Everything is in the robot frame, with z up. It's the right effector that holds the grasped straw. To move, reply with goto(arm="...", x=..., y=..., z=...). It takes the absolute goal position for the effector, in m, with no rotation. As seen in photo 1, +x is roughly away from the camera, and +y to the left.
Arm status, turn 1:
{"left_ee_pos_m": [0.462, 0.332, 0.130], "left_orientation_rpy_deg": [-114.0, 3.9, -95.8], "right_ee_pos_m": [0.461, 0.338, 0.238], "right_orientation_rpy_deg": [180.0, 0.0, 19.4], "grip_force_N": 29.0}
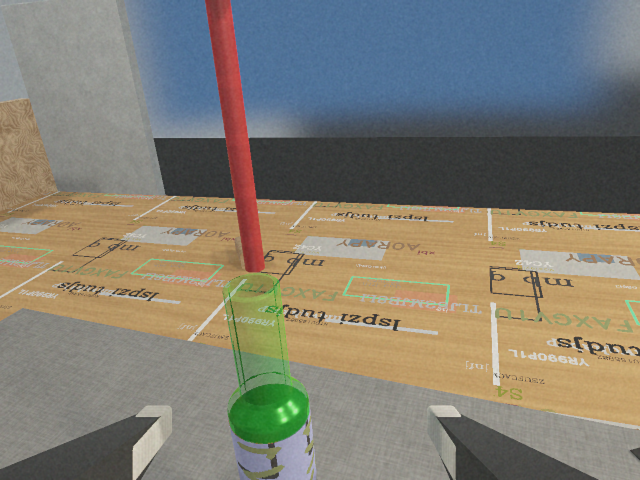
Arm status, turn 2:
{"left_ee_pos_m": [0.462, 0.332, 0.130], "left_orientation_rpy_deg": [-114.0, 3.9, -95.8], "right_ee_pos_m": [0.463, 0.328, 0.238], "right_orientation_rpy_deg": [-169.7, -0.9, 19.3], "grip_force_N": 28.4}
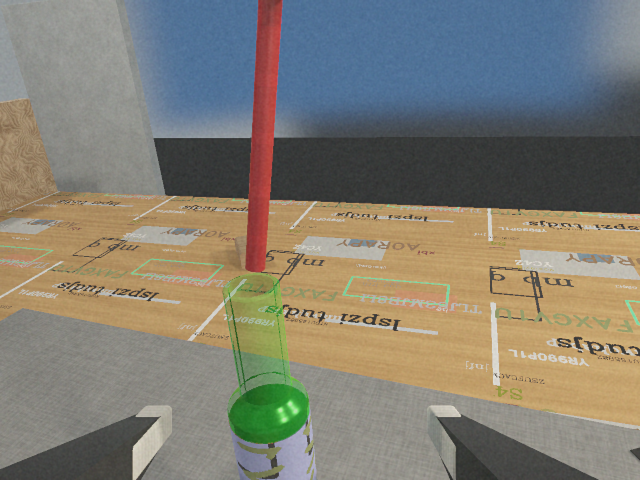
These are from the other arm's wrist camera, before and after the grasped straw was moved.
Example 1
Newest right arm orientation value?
[-169.7, -0.9, 19.3]
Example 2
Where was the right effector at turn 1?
[0.461, 0.338, 0.238]
